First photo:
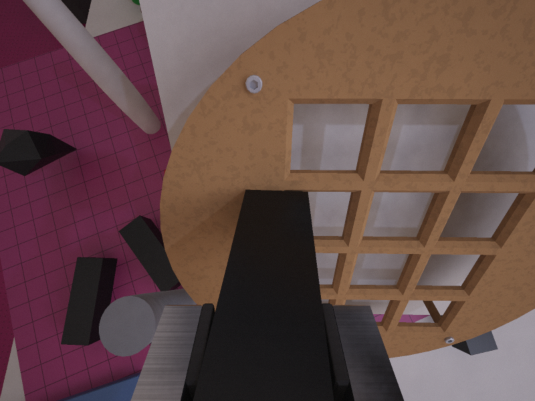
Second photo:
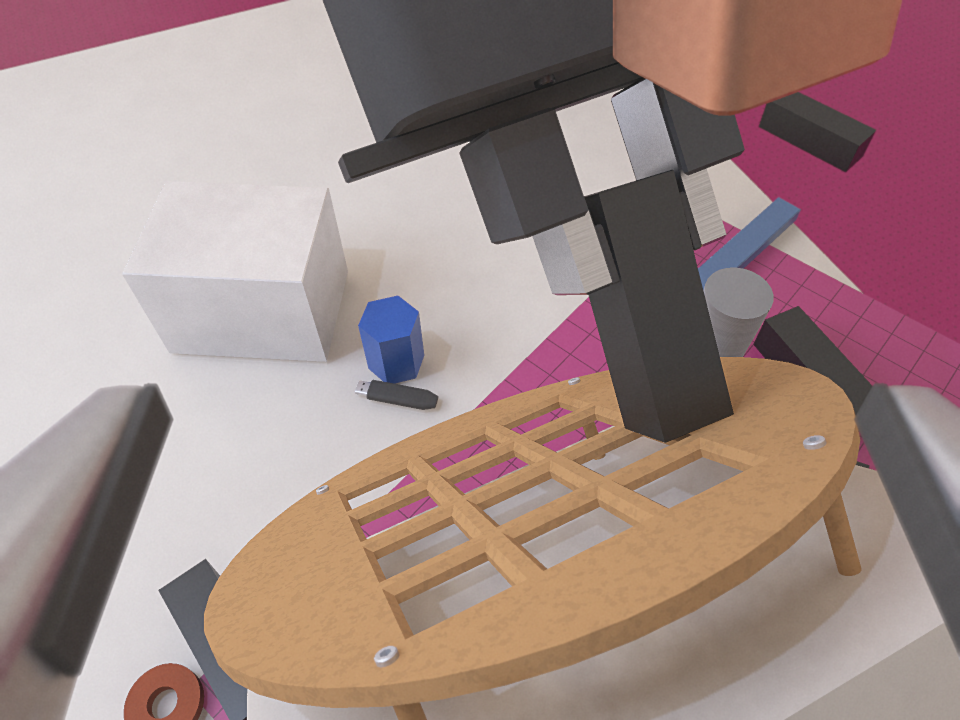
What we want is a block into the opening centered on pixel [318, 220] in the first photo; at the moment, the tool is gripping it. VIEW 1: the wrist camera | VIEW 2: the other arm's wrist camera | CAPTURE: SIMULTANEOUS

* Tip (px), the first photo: (276, 215)
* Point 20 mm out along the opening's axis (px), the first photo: (327, 259)
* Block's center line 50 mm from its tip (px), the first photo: (268, 351)
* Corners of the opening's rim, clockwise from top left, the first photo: (289, 194), (354, 195), (344, 243), (286, 242)
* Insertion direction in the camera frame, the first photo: [0.01, -0.56, 0.83]
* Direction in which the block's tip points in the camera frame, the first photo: [0.06, -0.56, 0.83]
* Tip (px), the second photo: (677, 422)
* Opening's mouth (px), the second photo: (623, 445)
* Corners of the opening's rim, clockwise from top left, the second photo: (570, 454), (638, 422), (681, 436), (607, 471)
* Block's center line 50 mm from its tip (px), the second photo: (632, 249)
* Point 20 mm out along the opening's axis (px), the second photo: (602, 379)
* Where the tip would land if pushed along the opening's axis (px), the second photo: (678, 424)
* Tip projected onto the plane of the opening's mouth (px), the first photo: (276, 213)

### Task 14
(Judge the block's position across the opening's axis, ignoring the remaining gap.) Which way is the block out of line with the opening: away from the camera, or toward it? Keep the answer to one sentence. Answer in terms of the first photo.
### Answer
It is out of line toward the camera.

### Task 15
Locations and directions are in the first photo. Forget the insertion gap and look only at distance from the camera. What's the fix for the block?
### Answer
Move it away from the camera.

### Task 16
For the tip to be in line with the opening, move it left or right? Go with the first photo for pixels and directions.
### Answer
Right

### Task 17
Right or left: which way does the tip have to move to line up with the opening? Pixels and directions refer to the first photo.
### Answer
Right

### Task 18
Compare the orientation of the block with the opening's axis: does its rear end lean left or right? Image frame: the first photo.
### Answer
Left

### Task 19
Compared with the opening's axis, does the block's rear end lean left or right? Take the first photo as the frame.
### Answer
Left

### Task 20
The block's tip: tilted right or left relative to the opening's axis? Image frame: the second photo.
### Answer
Left
